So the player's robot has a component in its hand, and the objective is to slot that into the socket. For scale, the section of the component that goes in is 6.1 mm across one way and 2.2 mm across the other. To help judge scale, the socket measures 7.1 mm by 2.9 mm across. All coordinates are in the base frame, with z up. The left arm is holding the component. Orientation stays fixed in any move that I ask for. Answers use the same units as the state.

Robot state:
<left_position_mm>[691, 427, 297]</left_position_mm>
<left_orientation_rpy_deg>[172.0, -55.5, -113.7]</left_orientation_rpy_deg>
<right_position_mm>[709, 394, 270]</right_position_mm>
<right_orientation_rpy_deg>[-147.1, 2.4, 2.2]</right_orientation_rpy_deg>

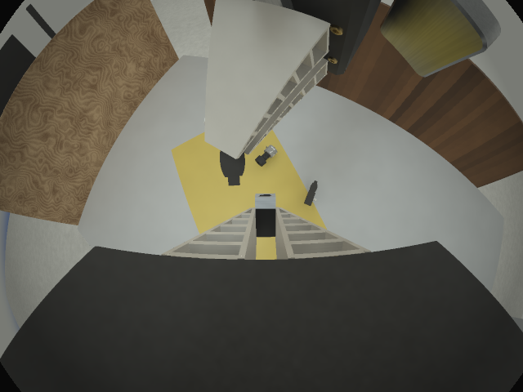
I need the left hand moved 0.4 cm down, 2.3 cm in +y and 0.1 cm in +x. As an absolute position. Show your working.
Now at [691, 427, 297]
Move by [1, 23, -4]
x: 691 + 1 = 692
y: 427 + 23 = 450
z: 297 - 4 = 293
Answer: [692, 450, 293]
